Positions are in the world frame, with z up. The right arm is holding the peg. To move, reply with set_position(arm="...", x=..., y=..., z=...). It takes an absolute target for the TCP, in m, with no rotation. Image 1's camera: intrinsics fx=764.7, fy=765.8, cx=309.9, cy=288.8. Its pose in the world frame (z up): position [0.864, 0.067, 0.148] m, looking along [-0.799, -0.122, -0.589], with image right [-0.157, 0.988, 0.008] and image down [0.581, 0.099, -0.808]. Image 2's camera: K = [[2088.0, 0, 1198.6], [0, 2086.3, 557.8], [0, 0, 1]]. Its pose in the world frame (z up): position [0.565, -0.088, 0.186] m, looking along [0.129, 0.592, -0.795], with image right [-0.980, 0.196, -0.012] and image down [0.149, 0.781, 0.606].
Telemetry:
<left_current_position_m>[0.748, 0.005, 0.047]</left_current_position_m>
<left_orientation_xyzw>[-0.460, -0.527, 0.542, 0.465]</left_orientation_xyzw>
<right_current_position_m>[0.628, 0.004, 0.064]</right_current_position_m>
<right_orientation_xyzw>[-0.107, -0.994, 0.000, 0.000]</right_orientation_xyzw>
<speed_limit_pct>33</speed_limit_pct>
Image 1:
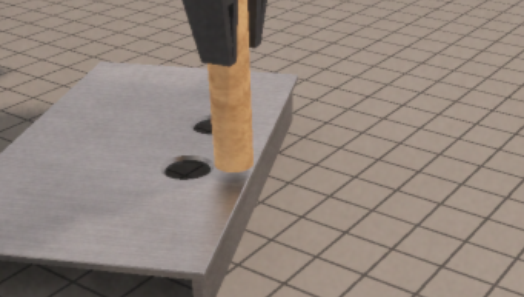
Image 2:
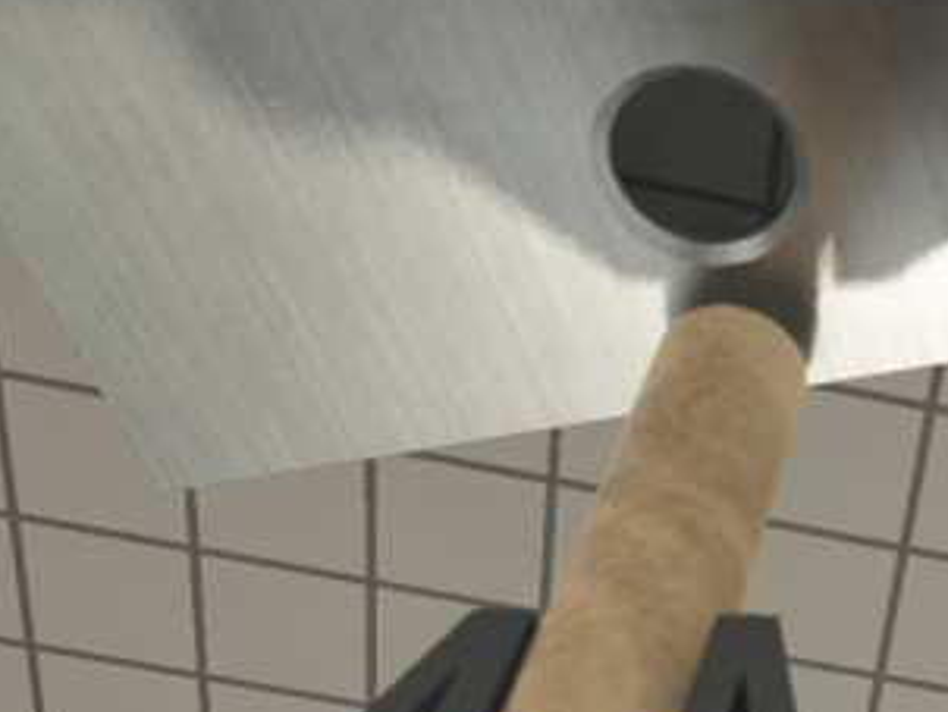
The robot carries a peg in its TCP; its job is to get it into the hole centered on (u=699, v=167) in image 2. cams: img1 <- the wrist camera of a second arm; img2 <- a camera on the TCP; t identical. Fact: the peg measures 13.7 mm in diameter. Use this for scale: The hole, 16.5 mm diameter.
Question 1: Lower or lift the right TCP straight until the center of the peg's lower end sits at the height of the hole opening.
set_position(arm="right", x=0.628, y=0.004, z=0.060)
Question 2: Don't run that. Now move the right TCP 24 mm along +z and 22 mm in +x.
set_position(arm="right", x=0.650, y=0.004, z=0.088)
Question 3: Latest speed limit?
33%
